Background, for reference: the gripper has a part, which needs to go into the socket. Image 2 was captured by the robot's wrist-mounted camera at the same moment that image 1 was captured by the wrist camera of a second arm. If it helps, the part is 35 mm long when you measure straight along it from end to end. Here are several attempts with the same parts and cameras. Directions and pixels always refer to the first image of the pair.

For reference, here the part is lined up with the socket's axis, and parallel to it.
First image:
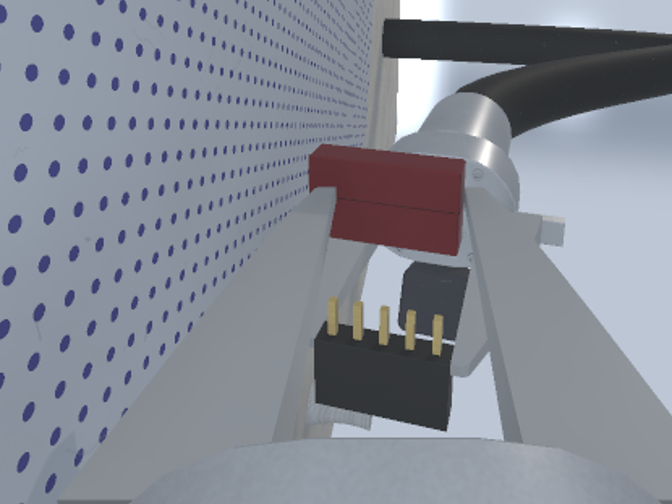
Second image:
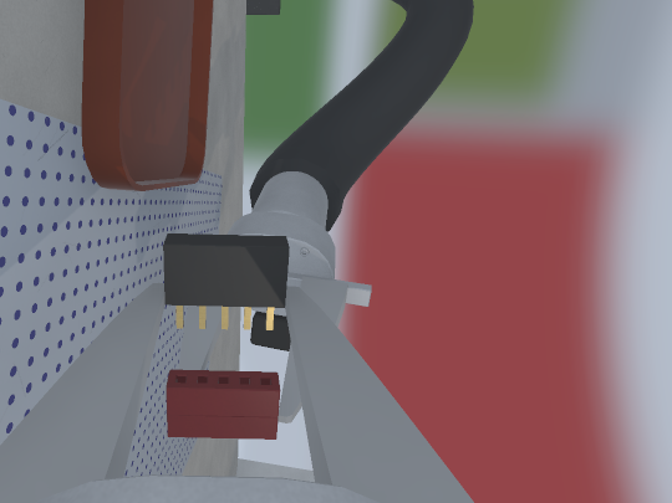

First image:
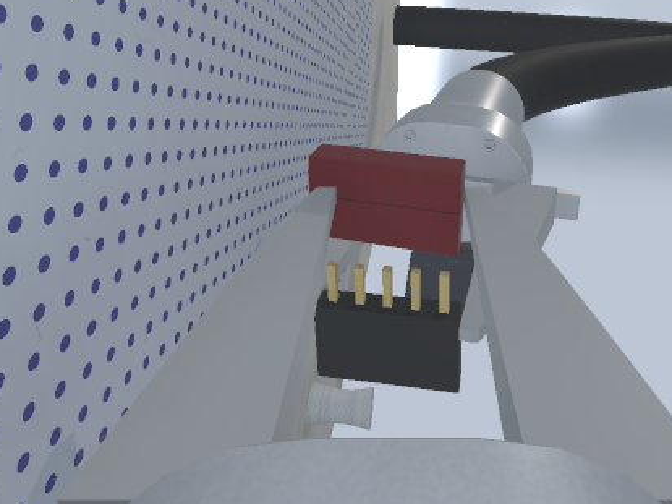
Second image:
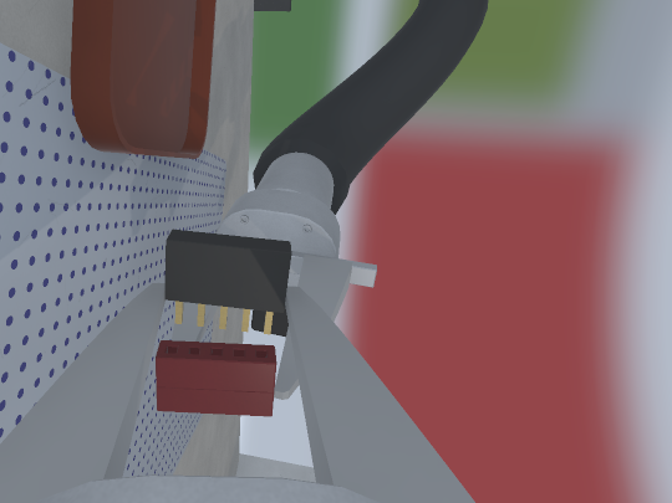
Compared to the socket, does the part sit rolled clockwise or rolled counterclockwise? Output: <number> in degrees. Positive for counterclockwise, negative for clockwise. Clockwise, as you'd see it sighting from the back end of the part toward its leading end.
-3

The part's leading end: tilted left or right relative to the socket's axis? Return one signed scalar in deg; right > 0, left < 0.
-2

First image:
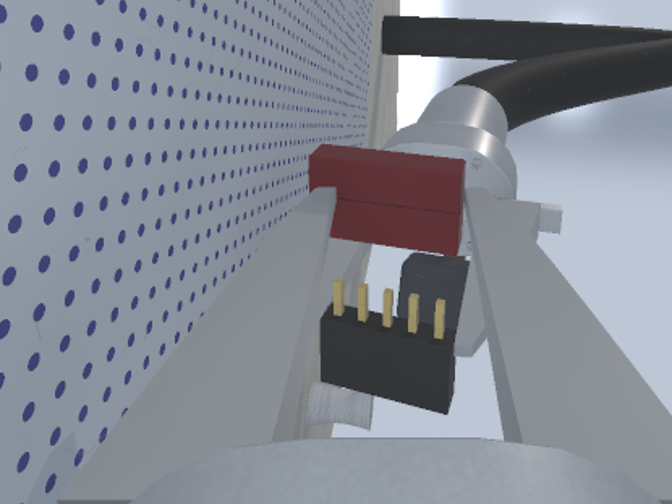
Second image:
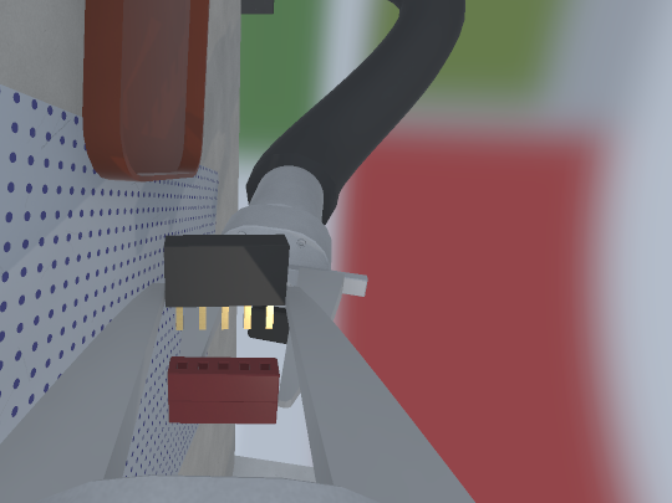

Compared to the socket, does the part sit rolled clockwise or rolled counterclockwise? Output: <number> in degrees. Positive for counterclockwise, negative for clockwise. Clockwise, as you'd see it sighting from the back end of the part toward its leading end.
+4

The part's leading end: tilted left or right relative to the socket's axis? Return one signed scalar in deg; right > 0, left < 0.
0
